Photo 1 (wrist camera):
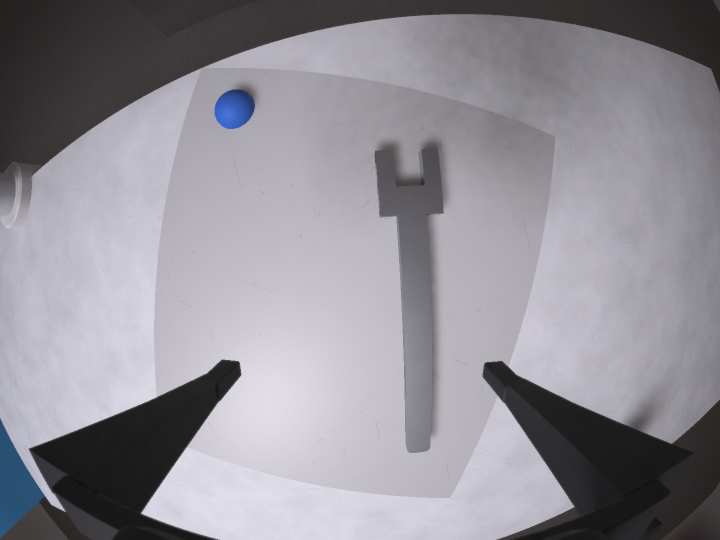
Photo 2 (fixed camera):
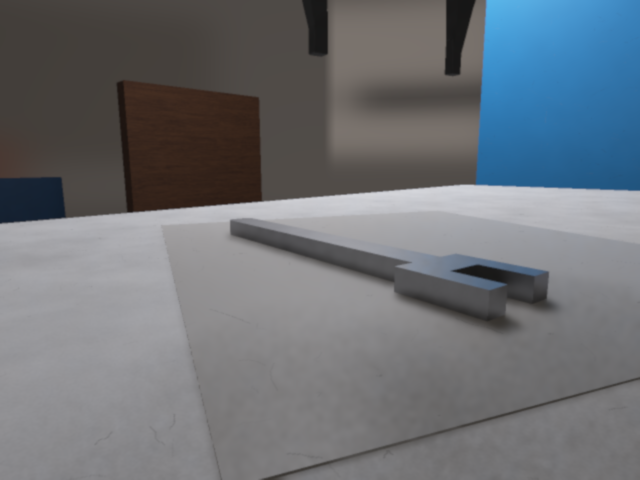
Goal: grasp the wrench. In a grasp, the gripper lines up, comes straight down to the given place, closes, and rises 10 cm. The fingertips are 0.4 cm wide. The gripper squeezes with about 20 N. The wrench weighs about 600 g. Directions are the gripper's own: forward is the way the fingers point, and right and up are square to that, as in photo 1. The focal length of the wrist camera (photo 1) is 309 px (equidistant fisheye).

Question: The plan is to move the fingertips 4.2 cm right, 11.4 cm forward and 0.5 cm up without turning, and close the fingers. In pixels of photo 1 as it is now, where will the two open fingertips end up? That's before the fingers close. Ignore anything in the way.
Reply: [349, 300] and [479, 300]

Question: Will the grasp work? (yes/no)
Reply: yes

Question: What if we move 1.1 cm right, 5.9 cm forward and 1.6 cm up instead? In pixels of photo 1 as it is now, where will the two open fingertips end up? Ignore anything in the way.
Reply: [293, 301] and [467, 301]

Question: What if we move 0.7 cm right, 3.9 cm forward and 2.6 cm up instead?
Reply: [277, 292] and [473, 292]
